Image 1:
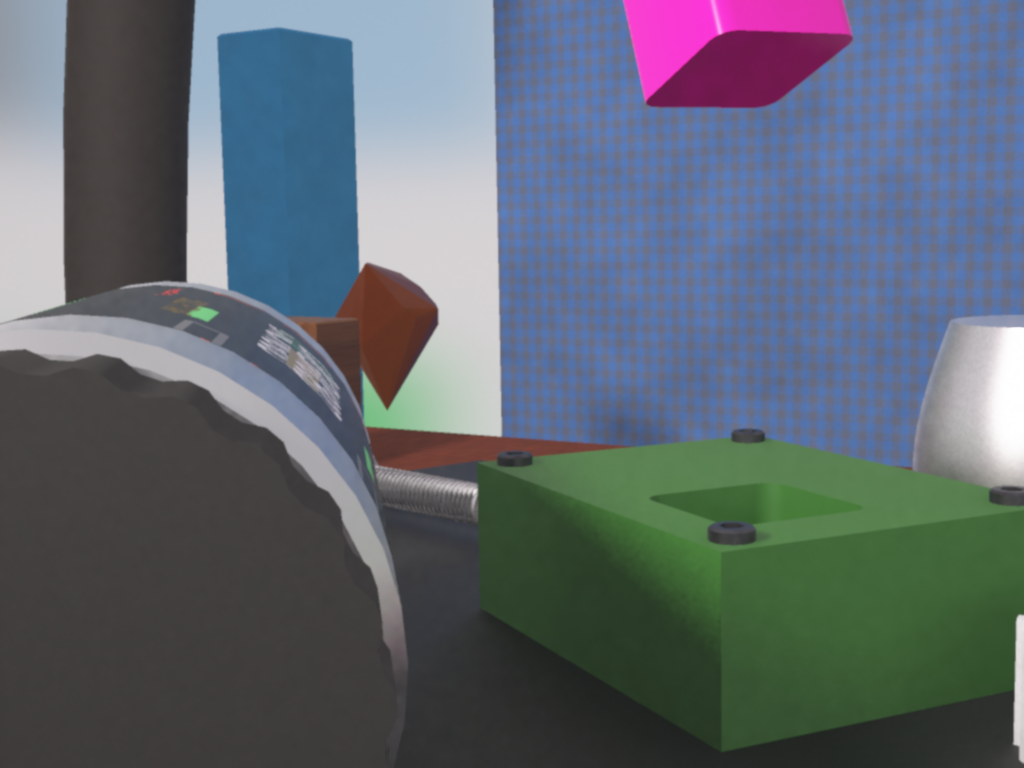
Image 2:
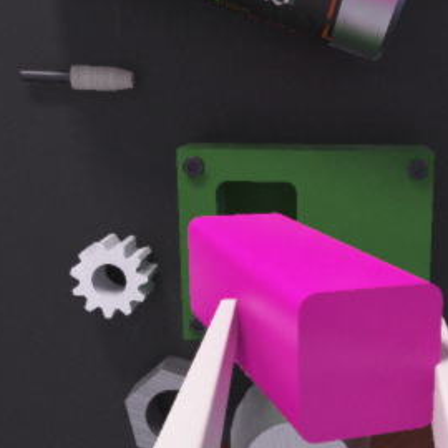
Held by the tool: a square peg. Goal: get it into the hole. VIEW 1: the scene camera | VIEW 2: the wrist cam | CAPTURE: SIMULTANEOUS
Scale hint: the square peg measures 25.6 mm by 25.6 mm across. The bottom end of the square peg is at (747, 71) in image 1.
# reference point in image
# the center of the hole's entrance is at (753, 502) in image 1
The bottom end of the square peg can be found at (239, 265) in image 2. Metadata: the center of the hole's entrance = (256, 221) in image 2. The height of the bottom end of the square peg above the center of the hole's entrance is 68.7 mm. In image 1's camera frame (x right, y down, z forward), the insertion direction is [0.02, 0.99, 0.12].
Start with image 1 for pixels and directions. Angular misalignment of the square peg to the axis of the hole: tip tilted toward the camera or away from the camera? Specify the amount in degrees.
toward, 17.2°
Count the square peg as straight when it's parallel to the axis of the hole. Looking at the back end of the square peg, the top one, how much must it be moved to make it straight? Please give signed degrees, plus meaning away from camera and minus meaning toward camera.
-17.2°
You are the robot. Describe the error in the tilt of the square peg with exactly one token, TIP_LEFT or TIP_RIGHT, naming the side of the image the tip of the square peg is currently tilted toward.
TIP_RIGHT
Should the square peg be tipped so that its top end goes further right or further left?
right
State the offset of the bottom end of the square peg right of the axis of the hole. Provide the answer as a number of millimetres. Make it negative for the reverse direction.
-1.1
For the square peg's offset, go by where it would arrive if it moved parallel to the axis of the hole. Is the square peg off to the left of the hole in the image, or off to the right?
It's off to the left.
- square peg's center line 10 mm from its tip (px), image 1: (733, 14)
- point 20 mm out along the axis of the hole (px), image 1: (753, 380)
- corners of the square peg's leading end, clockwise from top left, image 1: (638, 107), (721, 29), (861, 34), (769, 108)
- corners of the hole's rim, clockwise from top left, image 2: (215, 180), (296, 181), (296, 261), (217, 260)
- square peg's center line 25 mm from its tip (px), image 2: (268, 286)
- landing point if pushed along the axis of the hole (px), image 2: (261, 220)
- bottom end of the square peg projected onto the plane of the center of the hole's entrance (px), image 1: (746, 501)
